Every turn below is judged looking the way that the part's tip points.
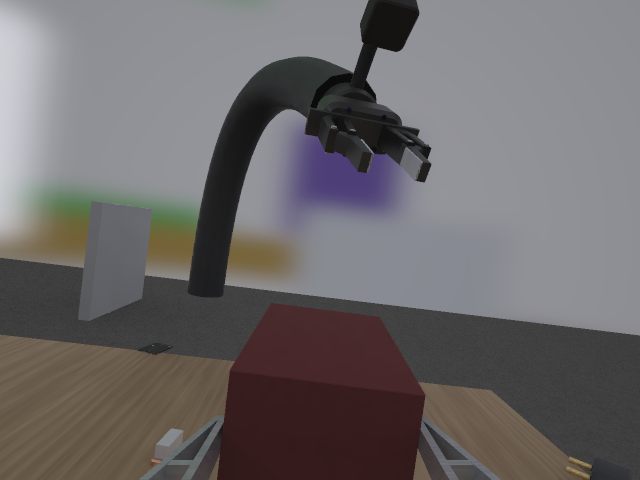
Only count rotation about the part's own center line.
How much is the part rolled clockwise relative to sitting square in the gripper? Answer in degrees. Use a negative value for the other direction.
7
